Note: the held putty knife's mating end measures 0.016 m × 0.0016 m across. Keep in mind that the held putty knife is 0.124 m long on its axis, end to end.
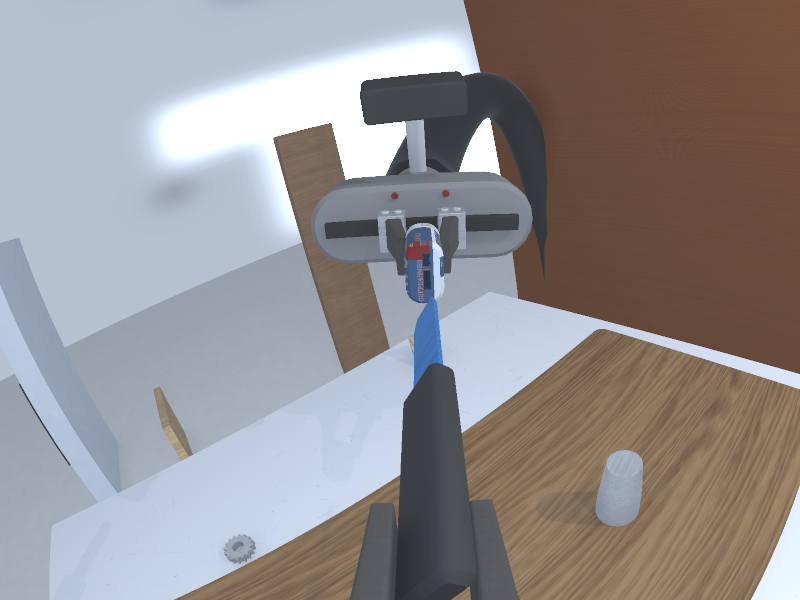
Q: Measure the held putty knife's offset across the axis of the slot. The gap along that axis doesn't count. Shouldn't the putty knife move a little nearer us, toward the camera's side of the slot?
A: Yes
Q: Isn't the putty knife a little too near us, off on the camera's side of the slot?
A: No
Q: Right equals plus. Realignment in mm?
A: 1.8 mm
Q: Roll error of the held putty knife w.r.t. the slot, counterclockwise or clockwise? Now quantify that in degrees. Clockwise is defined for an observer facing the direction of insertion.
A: clockwise, 31 degrees
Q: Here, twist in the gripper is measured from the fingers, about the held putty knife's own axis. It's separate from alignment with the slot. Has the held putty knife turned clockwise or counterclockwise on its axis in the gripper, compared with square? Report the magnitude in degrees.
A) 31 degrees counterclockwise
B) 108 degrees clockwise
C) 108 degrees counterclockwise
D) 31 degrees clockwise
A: D
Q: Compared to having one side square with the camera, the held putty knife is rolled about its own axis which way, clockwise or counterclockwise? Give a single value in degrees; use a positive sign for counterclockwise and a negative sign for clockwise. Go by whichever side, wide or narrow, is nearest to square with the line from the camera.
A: -31
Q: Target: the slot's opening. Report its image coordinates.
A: (427, 272)
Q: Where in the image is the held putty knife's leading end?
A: (425, 308)
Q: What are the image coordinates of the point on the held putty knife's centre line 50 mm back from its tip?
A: (427, 378)
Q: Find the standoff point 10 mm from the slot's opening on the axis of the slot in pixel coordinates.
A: (427, 280)
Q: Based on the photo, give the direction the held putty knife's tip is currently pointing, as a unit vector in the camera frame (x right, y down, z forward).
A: [0.03, -0.42, 0.91]
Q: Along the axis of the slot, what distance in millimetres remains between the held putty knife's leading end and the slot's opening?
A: 27.2 mm
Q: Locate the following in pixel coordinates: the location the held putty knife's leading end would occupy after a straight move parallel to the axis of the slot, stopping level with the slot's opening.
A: (423, 283)
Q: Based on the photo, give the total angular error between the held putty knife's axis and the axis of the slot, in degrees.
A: 0 degrees
